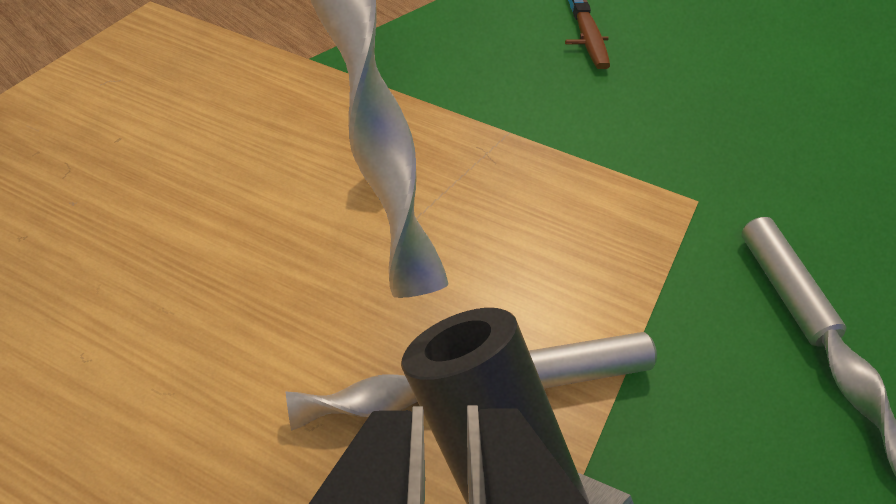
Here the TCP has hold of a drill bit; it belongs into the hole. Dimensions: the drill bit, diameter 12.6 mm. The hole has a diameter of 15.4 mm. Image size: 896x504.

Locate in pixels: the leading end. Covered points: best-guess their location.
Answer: [420, 289]
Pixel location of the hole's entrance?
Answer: [457, 340]
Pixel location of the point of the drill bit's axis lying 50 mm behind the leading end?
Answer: [359, 59]
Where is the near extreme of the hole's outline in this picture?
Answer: [464, 355]
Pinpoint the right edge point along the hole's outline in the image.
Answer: [490, 325]
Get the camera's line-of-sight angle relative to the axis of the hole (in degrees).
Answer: 64.0°
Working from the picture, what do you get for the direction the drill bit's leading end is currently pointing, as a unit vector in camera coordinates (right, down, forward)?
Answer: [0.22, 0.91, 0.36]
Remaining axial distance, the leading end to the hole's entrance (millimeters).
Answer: 11.8 mm
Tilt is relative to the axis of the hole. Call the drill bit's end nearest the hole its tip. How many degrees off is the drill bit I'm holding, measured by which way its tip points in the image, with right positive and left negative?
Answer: -8.6°
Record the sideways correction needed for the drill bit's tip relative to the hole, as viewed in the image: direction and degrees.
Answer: Right, 8.6°
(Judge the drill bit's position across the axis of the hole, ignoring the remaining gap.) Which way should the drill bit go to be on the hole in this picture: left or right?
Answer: right
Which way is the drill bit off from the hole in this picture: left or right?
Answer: left
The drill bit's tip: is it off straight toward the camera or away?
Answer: Away, by 2.6°.
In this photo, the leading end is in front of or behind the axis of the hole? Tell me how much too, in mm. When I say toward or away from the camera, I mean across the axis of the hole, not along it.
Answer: Behind, 5.9 mm
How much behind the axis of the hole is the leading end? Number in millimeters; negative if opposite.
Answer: 5.9
